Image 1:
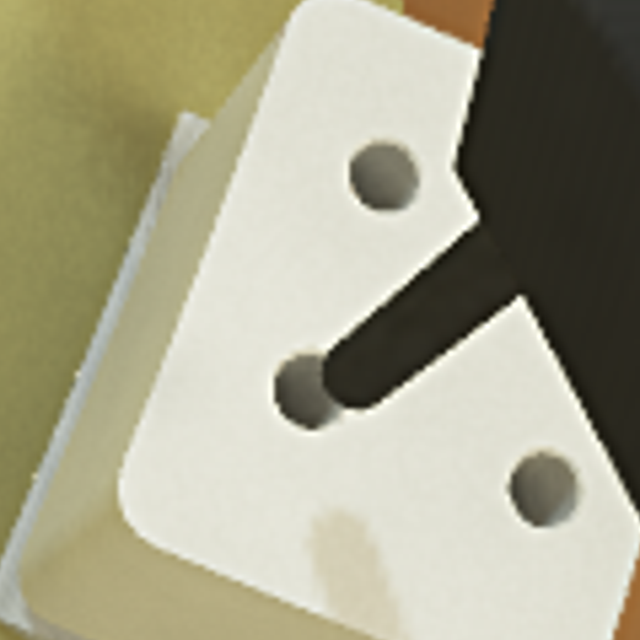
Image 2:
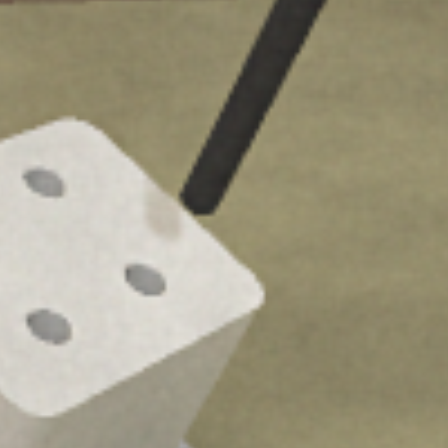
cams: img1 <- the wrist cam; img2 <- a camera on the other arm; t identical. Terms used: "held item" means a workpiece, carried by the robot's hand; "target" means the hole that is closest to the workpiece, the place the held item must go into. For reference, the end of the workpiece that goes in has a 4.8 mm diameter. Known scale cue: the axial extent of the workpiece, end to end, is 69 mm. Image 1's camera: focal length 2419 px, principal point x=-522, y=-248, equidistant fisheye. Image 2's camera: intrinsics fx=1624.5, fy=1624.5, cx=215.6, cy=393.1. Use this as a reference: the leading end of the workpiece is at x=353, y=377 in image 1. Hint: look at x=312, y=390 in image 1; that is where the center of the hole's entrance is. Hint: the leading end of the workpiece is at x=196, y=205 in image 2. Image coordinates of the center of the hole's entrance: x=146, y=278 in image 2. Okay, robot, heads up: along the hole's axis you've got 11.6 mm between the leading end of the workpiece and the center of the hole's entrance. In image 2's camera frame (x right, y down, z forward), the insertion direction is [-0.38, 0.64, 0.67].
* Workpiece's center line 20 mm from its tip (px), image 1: x=469, y=283
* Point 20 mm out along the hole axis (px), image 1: x=415, y=305
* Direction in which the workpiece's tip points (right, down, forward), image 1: [0.00, 0.49, 0.87]
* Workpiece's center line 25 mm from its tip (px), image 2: x=280, y=40
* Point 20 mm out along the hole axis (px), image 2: x=207, y=157
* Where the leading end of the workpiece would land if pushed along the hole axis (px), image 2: x=161, y=273
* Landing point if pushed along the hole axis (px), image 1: x=296, y=421
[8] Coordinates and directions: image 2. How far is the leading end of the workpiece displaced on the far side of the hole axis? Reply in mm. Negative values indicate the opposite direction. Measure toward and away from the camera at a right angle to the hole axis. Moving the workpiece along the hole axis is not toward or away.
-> +2
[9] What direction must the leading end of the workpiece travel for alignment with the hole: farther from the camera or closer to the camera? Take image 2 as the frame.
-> Closer
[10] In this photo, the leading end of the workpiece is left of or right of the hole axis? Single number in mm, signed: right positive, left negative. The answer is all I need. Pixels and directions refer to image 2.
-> +1
